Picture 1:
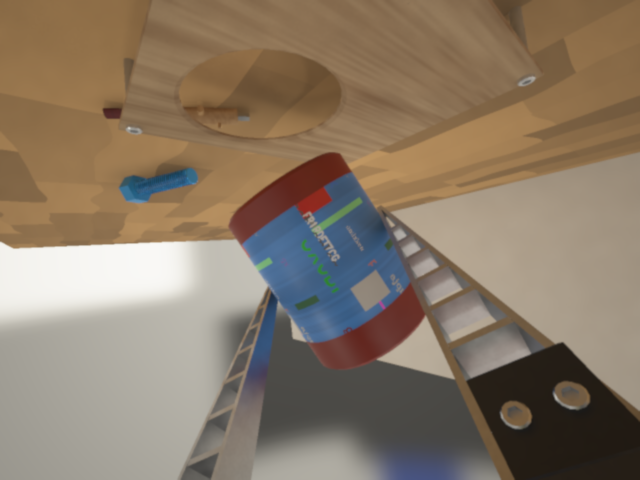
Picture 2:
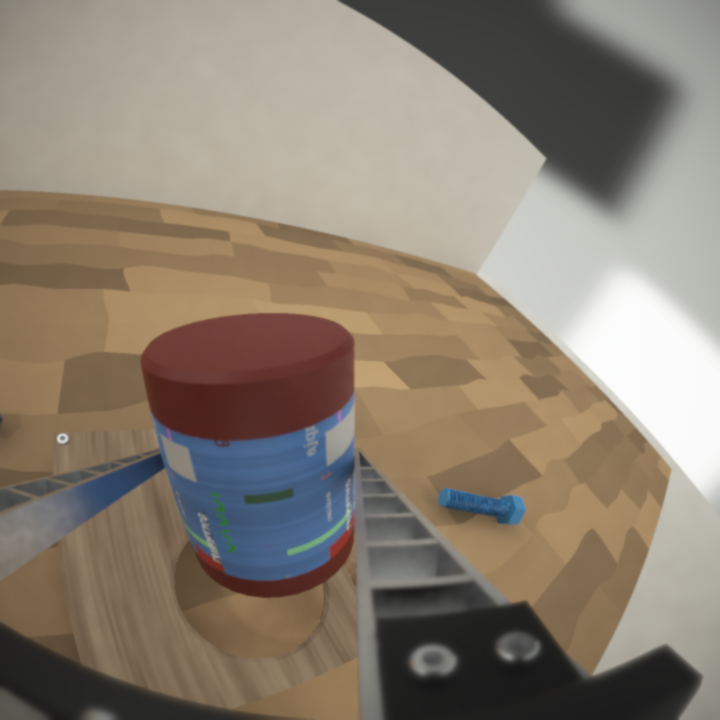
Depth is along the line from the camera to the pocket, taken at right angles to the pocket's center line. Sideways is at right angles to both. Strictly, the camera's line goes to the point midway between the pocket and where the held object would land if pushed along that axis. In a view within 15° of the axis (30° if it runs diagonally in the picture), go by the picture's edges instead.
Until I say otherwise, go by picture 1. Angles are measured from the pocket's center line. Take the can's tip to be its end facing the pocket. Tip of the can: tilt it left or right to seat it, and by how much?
Right by 28°
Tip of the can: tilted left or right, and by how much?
Left by 28°
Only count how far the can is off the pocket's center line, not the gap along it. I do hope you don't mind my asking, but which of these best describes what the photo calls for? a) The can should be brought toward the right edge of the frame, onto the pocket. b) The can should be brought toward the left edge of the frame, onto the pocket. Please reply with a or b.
b
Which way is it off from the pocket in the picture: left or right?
Right
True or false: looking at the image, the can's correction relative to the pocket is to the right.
False
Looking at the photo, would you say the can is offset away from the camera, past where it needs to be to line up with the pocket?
Yes
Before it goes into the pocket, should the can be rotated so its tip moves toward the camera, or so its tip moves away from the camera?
It should be rotated so its tip moves away from the camera.
